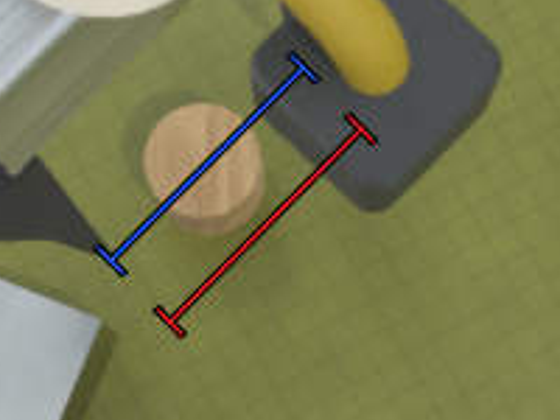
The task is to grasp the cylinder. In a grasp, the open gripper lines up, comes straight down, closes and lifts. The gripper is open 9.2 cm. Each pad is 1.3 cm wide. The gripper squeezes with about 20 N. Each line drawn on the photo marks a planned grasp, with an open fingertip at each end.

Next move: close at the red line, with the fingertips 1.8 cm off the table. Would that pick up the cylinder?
No
